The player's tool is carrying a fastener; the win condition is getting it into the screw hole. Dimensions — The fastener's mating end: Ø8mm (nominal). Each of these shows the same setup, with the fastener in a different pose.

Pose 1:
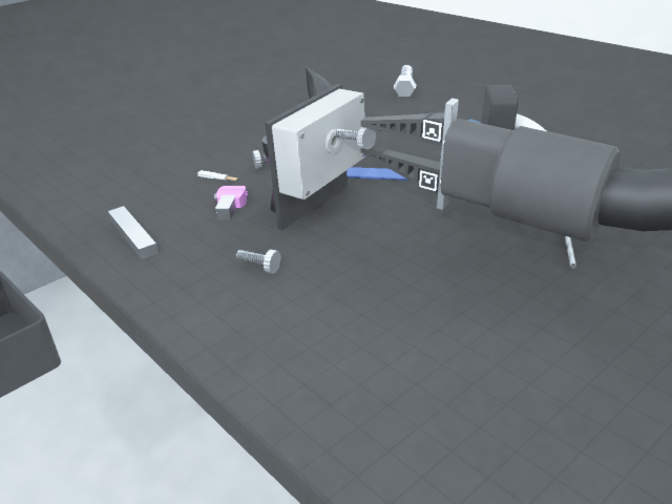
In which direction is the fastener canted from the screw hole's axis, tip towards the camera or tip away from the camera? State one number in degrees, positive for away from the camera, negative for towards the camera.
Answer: +7.6

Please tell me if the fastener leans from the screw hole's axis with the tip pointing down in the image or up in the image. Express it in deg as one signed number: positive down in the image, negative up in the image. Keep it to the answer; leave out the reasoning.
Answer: +2.6

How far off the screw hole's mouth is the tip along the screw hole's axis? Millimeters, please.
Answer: 0.7 mm

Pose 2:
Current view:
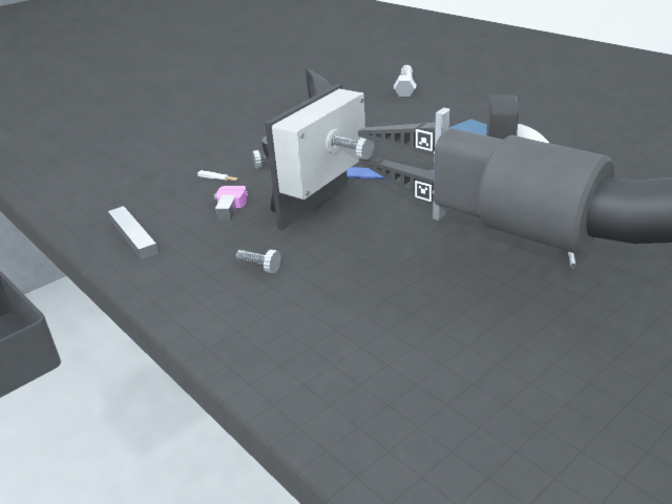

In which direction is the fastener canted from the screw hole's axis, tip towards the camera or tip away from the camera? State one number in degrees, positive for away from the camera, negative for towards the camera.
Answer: +2.1

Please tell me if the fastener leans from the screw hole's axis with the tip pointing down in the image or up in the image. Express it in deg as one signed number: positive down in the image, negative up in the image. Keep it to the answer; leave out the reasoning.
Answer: -1.5

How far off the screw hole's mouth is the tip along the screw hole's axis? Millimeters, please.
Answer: 0.5 mm

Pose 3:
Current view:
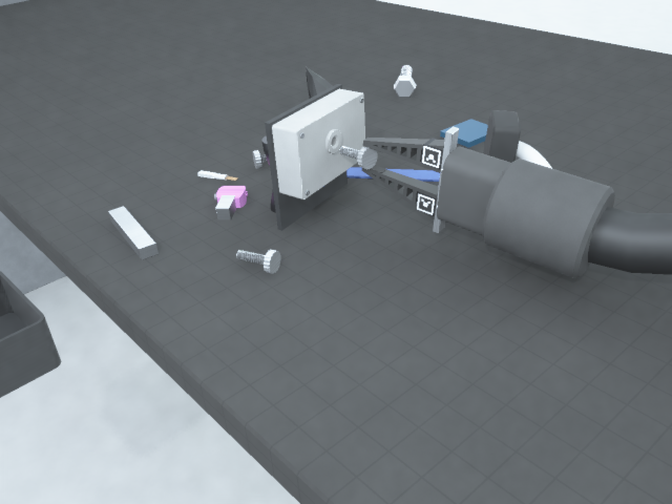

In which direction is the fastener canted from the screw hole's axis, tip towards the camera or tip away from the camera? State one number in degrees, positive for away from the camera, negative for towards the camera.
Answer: +14.0

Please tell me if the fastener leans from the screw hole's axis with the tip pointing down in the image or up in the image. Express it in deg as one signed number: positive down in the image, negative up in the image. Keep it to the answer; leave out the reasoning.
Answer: -2.1

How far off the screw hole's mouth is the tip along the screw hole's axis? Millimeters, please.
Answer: 2.9 mm

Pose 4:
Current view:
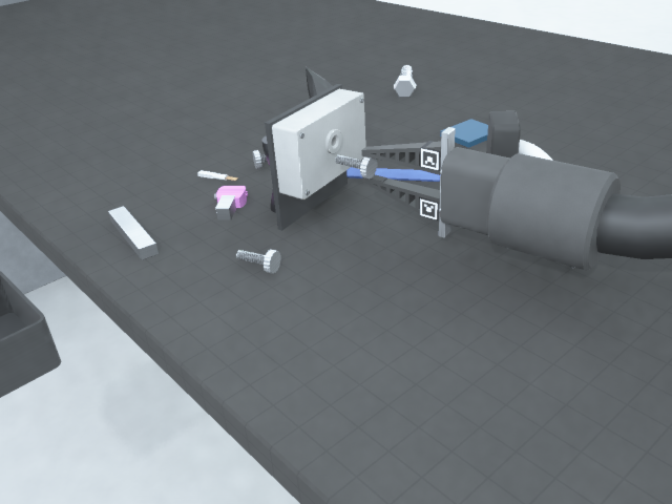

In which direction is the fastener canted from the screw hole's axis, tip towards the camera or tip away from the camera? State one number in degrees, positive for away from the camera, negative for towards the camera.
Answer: -1.2

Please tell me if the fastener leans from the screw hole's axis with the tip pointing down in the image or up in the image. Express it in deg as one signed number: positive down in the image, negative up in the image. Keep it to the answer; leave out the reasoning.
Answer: -0.4

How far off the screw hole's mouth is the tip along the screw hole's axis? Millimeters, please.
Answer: 7.1 mm

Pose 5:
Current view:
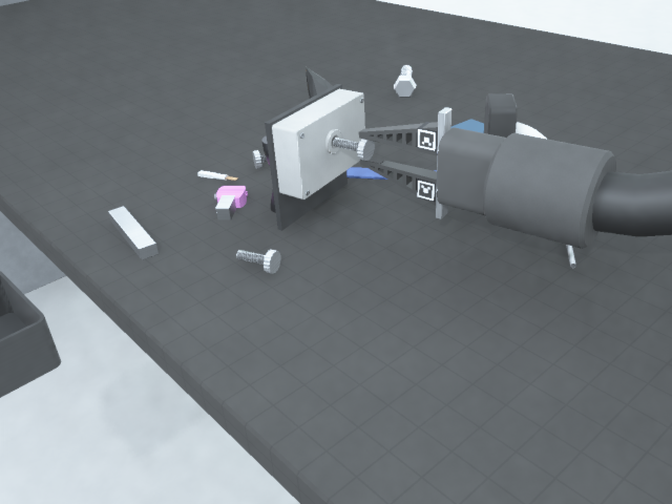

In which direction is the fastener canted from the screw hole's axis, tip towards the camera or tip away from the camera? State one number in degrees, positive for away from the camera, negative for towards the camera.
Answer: 0.0

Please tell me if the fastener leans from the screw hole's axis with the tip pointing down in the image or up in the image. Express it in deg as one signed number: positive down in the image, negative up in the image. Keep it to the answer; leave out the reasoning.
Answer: 0.0

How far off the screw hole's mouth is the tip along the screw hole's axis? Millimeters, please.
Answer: 0.1 mm

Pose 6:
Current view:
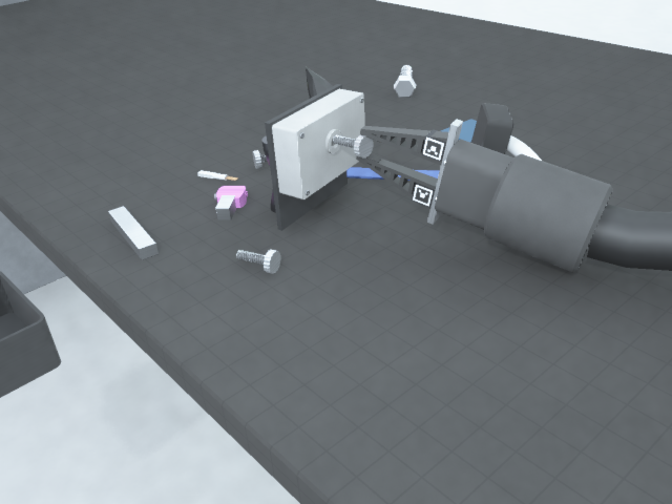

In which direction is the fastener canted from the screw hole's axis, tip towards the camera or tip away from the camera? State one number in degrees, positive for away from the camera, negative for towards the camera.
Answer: +7.9

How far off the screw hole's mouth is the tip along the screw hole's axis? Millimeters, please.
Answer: 0.7 mm
